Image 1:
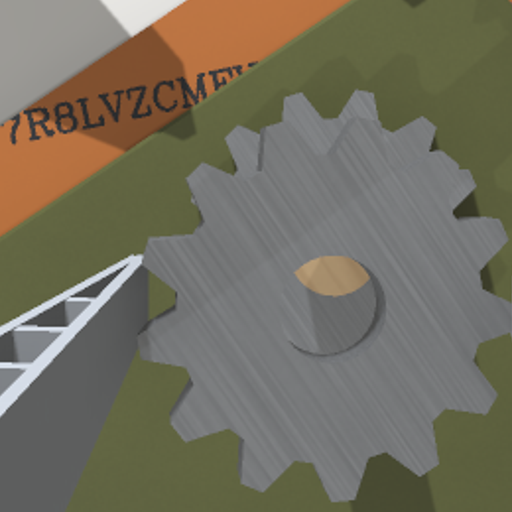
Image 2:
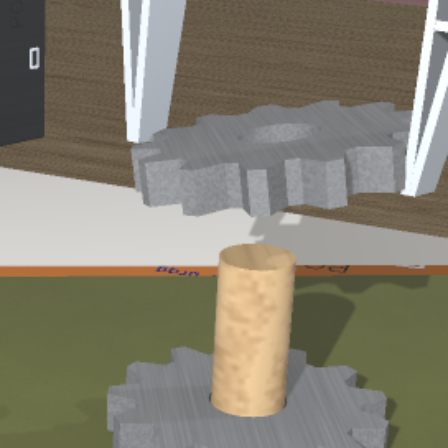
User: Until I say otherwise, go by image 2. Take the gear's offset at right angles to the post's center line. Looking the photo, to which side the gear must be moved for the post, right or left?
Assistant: Left
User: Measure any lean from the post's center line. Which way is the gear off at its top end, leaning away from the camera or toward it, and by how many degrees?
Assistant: Away from the camera, 3°
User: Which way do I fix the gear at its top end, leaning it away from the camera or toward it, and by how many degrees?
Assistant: Toward the camera, 3°
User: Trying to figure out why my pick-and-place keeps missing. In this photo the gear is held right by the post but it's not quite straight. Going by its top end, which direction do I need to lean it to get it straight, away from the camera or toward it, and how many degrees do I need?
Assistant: Toward the camera, 3°
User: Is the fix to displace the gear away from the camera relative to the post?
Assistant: No
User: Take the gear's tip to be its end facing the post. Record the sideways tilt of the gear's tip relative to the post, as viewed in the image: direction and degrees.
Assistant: Right, 9°
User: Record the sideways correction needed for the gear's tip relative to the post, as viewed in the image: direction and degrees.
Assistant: Left, 9°
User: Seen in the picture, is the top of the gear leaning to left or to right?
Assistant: left
